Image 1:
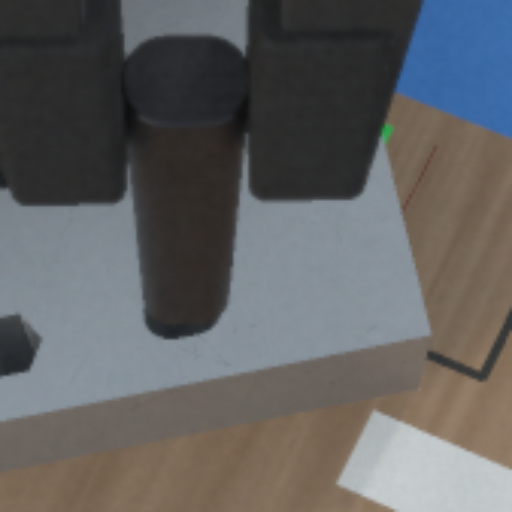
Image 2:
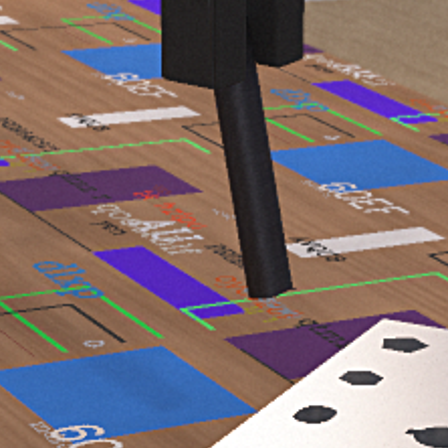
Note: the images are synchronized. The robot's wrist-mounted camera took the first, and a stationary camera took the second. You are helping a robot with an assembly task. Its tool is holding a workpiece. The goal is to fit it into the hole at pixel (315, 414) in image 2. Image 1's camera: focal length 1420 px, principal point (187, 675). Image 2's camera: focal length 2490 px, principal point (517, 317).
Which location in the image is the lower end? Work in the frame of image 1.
(186, 294)

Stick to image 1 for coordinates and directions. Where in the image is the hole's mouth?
(182, 310)

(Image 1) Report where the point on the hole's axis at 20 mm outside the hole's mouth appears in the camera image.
(173, 244)

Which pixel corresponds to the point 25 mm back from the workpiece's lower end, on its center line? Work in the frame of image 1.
(186, 228)

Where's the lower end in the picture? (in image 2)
(270, 292)

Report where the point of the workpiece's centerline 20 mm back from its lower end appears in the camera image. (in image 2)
(256, 207)

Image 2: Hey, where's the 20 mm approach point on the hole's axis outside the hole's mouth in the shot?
(317, 332)

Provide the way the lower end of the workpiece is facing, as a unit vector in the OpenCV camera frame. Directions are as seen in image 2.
[0.13, 0.95, 0.27]

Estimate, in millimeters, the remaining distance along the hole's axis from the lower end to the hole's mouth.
27.8 mm

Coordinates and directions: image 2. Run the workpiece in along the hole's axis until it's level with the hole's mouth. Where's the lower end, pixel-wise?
(267, 405)

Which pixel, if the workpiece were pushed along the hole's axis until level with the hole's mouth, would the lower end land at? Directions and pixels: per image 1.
(196, 381)

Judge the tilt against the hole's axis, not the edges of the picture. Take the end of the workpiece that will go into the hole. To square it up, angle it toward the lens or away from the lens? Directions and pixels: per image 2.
Away from the lens

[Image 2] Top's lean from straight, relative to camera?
3° away from the camera.

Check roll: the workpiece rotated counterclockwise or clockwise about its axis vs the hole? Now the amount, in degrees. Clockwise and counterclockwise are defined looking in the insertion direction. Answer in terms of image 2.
10° clockwise

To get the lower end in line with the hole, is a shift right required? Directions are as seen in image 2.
Yes

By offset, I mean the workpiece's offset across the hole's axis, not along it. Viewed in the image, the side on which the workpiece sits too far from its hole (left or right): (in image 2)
Left

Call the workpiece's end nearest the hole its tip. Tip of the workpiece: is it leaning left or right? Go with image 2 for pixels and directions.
Right.

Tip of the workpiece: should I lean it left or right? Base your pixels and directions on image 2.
Left.

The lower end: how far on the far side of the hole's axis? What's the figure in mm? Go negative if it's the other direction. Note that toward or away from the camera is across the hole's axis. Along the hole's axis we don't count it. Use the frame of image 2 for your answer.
+4.8
